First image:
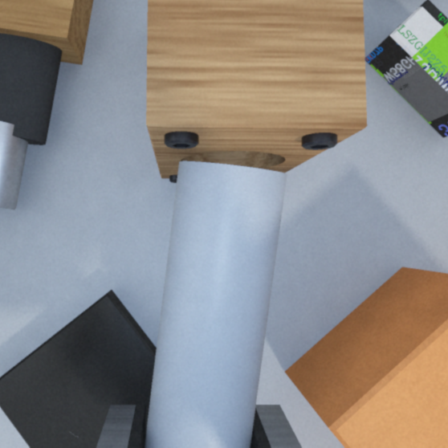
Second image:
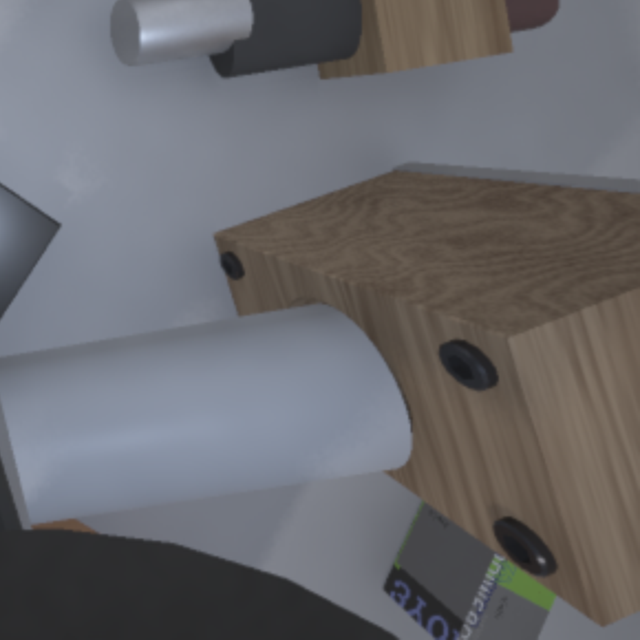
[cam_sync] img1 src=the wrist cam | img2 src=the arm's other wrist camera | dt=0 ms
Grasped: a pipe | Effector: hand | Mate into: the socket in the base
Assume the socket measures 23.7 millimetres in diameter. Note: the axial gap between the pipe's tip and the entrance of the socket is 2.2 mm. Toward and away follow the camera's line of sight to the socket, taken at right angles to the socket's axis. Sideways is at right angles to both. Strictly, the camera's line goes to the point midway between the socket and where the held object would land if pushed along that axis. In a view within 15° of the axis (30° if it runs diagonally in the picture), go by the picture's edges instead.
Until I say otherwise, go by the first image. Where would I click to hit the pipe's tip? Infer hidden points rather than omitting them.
x=232, y=168
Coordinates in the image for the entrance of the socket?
x=231, y=161
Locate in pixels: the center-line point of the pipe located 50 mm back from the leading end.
x=203, y=389
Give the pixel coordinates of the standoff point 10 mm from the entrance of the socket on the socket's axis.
x=232, y=205
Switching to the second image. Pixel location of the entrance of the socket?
x=341, y=368
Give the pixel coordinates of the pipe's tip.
x=349, y=381
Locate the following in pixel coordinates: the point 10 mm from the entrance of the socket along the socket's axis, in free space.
x=288, y=388
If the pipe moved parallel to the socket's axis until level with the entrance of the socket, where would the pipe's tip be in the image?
x=361, y=376
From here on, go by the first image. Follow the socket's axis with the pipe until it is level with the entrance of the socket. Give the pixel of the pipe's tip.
x=232, y=158
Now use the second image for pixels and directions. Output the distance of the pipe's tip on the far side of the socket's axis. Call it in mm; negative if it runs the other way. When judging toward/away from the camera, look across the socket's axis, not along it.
-3.4
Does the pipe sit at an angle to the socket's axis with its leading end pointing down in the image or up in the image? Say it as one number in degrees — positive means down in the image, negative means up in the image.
10
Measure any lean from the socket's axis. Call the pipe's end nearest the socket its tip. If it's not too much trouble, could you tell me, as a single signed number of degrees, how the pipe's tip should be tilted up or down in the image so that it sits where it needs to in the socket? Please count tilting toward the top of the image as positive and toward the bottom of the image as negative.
+10°
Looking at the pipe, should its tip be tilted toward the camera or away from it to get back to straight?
away
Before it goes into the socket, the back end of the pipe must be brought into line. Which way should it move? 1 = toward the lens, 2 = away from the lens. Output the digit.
1
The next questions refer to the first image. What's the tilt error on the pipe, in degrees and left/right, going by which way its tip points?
8° right
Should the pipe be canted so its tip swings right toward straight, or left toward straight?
Left
